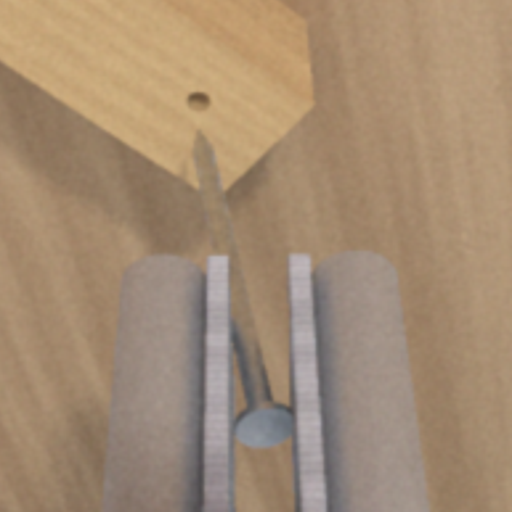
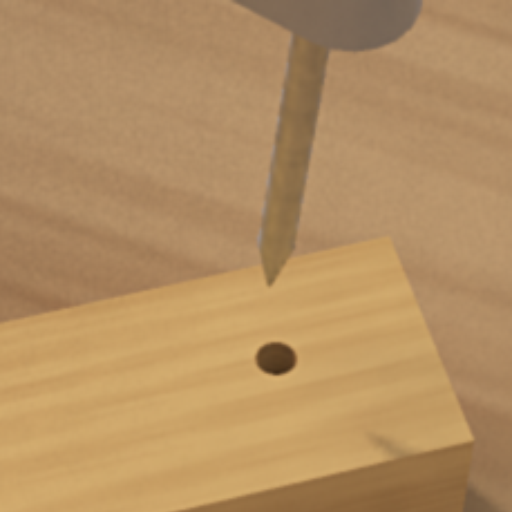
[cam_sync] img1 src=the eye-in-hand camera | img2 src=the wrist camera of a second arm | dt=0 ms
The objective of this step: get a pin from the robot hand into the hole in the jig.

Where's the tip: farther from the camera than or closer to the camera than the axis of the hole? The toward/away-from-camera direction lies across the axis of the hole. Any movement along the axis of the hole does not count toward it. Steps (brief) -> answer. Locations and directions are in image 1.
Image 1: tip at (198, 130), hole at (198, 101)
Image 2: tip at (269, 285), hole at (276, 358)
Let g be the gap along the axis, d the offset away from image 1's camera, and s the offset to the right in image 1
s ≈ 0.1 mm
In image 1 it looks 4.0 mm out along the axis: 0.56 g + 0.83 d = 4.0
In image 2 it looks 5.9 mm out along the axis: 0.62 g - 0.44 d + 0.65 s = 5.9
Solving: g = 8.7 mm, d = -1.0 mm
=> Closer

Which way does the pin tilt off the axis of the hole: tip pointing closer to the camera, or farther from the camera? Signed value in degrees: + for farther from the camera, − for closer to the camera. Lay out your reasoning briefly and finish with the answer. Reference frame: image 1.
If it were straight, the pin would be seen about 35° from end-on
It's seen about 37° from end-on
Its back end leans 37 - 35 = 2° farther from the camera, so its tip points closer to the camera
=> -2

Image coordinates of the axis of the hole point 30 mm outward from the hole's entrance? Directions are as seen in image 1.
(194, 234)

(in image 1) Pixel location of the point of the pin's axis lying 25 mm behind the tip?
(224, 249)

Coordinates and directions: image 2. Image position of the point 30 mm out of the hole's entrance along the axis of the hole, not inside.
(286, 102)

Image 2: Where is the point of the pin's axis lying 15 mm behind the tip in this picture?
(293, 141)

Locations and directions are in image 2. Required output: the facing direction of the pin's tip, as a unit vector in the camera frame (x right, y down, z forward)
[-0.11, 0.54, 0.83]

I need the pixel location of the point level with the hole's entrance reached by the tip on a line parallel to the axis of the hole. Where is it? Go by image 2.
(267, 351)

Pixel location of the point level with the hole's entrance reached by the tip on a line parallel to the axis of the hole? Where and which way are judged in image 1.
(199, 95)
